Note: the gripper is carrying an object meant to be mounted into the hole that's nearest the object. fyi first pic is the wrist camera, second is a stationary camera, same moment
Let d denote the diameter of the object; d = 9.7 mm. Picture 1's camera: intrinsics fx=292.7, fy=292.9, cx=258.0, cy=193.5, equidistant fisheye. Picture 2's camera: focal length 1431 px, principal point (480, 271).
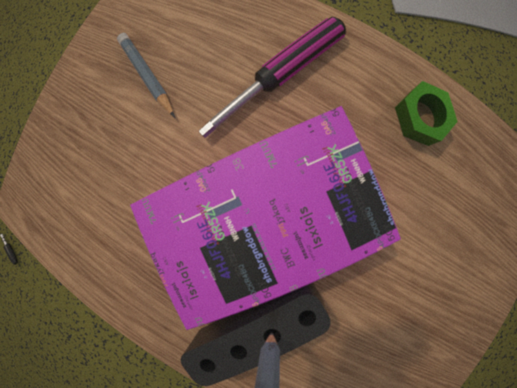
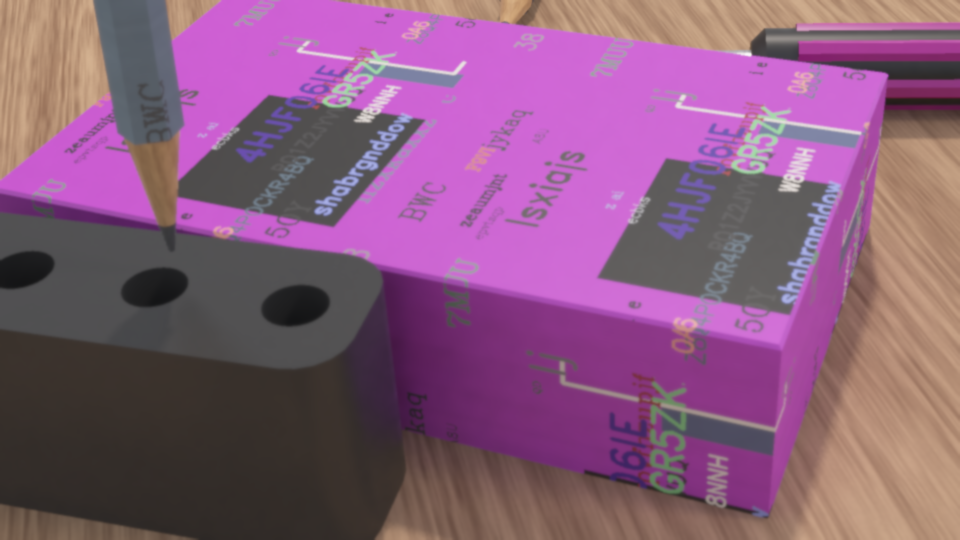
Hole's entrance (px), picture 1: (272, 336)
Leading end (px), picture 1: (271, 333)
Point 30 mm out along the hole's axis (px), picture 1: (269, 362)
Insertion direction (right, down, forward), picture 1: [0.08, 0.03, 1.00]
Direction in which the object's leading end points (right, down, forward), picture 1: [0.07, 0.08, 0.99]
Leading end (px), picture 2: (171, 250)
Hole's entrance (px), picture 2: (154, 287)
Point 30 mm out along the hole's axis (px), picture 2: (113, 117)
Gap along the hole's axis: 4.7 mm
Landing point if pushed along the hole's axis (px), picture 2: (177, 274)
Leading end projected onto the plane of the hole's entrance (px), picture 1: (272, 330)
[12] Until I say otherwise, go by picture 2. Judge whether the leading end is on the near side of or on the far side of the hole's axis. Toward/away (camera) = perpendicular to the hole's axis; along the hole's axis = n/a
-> Far side
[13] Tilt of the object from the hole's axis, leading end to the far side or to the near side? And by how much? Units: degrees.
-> Near side, 1°
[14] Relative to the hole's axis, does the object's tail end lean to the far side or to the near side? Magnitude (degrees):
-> Far side, 1°
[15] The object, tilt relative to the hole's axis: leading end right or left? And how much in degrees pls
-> Left, 3°
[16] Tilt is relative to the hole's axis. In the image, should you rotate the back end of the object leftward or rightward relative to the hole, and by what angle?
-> Leftward, 3°
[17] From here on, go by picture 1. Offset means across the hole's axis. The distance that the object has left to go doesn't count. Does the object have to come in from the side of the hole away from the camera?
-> No
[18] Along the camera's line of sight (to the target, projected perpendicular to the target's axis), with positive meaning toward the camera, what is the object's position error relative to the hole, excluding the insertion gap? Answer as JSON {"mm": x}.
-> {"mm": 4.2}
